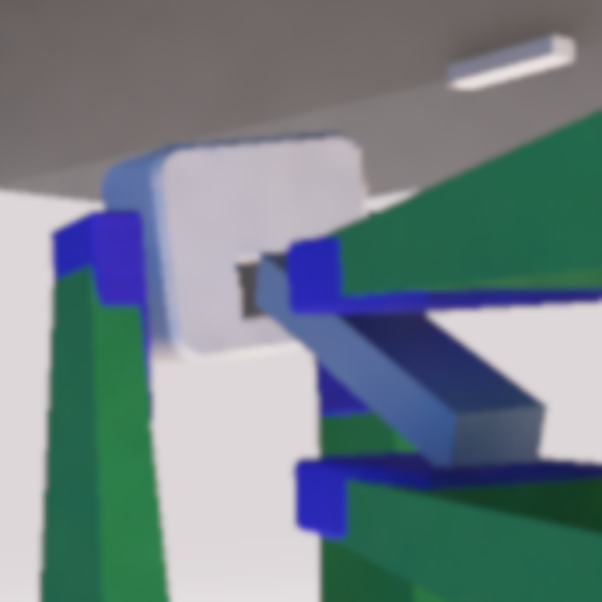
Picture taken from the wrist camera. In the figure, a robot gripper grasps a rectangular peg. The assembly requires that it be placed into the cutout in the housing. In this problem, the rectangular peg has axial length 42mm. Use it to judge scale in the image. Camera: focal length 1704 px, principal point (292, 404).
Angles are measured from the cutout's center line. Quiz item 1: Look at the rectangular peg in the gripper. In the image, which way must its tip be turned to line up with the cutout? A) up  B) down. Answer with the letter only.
B
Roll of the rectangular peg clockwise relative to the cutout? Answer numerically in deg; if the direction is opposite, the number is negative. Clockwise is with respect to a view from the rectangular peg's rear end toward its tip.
2
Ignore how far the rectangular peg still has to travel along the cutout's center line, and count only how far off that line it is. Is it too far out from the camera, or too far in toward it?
Too far in toward the camera, 11.4 mm.
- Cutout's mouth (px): (278, 285)
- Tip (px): (296, 275)
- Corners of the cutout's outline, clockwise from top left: (236, 261), (311, 253), (318, 308), (243, 317)
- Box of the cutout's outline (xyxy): [236, 253, 318, 317]
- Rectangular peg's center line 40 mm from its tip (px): (486, 431)
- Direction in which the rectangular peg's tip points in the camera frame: [-0.41, -0.40, 0.82]
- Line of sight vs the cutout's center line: 24°
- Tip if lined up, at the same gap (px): (392, 273)
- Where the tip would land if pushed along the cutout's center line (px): (192, 287)
